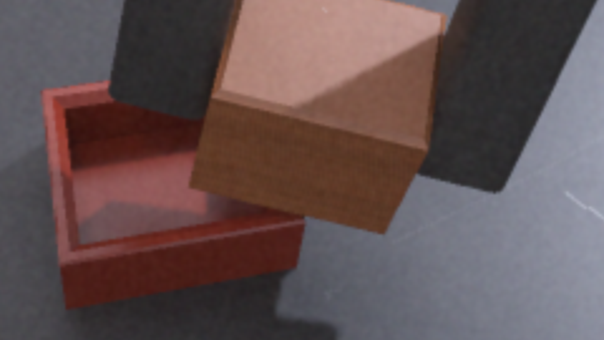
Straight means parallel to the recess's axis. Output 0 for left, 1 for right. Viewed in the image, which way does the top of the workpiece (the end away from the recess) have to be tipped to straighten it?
0
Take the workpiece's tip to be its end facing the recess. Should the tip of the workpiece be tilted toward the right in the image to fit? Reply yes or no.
yes
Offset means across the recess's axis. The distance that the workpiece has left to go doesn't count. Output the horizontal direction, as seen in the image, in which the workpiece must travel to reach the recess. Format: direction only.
left
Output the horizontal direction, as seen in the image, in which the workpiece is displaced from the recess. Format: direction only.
right
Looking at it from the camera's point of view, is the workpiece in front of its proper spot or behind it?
front
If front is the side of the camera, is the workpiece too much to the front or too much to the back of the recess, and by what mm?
Too much to the front, 1.1 mm.
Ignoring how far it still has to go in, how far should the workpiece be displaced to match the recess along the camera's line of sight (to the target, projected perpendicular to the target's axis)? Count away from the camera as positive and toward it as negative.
+1.1 mm
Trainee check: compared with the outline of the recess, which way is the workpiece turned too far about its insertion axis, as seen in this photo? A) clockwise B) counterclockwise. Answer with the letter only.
A
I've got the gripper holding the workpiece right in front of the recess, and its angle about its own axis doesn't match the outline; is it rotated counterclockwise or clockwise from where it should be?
It's rotated 22° clockwise from where it should be.
